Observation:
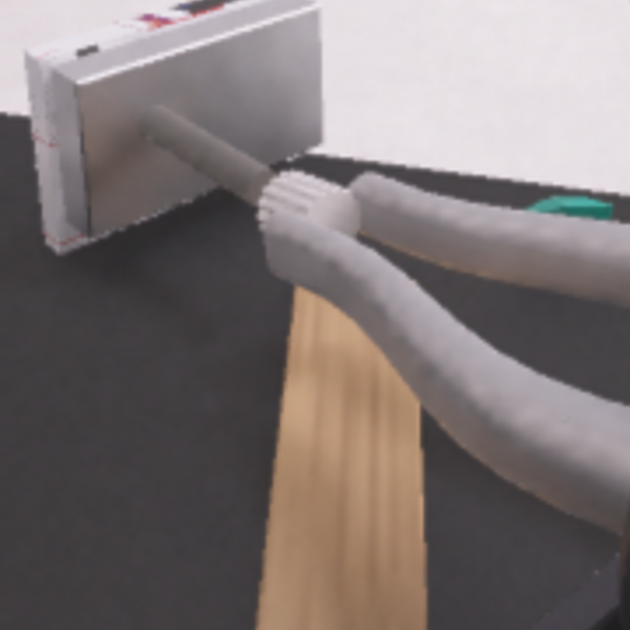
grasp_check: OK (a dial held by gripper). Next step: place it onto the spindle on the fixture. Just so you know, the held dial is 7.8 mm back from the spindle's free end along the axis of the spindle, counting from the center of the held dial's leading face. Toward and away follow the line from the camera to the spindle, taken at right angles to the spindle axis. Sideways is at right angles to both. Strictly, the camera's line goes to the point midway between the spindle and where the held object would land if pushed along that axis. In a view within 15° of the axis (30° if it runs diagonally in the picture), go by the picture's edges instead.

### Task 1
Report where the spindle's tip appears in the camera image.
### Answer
(263, 188)
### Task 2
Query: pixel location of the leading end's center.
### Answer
(286, 206)
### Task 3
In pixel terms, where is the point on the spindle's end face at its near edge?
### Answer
(251, 180)
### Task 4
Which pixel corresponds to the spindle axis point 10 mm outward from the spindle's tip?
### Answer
(292, 205)
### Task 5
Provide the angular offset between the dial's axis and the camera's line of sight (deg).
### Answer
40
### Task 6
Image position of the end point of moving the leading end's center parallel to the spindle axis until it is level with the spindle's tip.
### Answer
(263, 192)
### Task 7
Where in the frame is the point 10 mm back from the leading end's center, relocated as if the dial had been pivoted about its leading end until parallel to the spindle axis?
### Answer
(316, 224)
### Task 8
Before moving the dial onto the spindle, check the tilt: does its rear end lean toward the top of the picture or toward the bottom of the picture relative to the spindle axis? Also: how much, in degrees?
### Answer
6 deg up
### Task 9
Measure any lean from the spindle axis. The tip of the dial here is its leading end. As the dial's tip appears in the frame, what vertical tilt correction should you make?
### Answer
Tip tilted up
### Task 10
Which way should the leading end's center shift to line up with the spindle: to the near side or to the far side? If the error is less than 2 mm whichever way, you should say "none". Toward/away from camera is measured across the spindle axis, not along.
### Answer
none
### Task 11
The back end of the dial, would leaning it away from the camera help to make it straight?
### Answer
Yes
